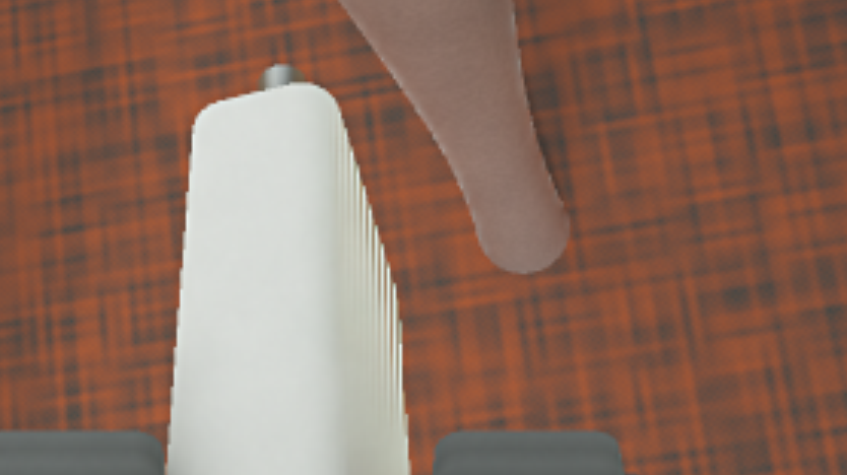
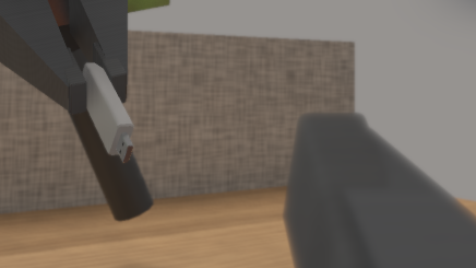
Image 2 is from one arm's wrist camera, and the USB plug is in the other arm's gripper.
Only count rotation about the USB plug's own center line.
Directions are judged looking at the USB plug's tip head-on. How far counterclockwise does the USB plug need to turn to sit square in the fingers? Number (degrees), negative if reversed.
16
